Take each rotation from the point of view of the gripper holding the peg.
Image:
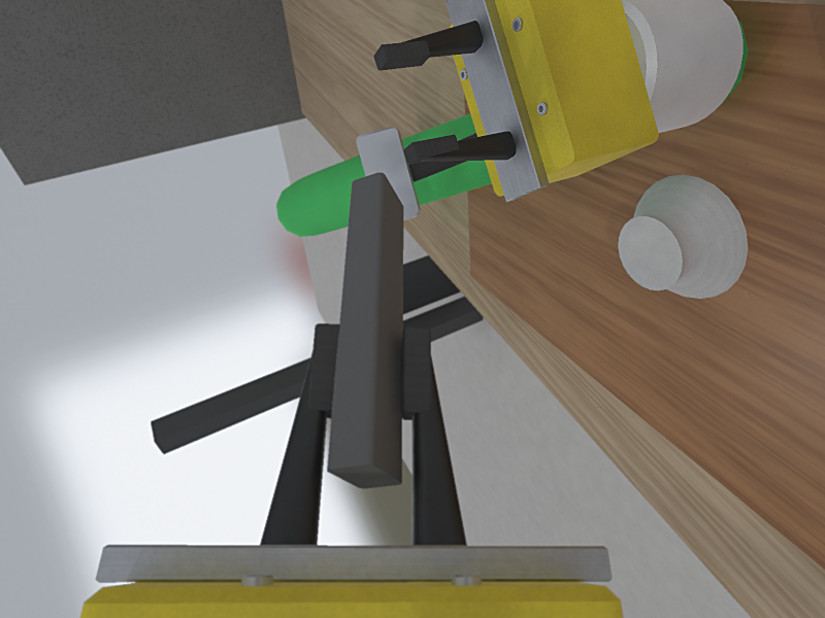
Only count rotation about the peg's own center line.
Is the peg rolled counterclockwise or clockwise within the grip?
counterclockwise
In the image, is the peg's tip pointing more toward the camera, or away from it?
away
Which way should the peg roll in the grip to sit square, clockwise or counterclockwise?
clockwise
